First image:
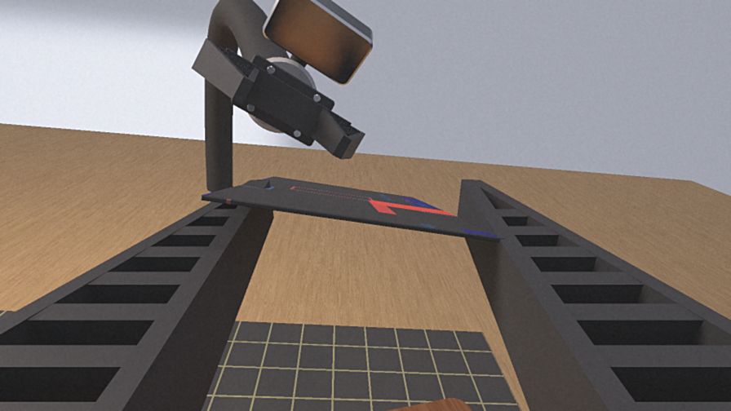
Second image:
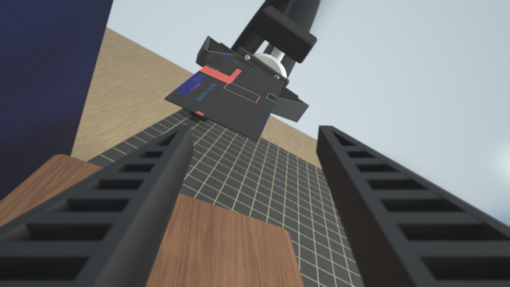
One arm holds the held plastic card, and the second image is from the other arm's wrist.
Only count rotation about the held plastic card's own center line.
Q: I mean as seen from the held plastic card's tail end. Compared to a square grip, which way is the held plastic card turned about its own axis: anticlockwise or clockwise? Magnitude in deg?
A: 9 deg clockwise
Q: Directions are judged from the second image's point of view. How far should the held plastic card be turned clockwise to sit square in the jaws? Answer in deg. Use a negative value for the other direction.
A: 9
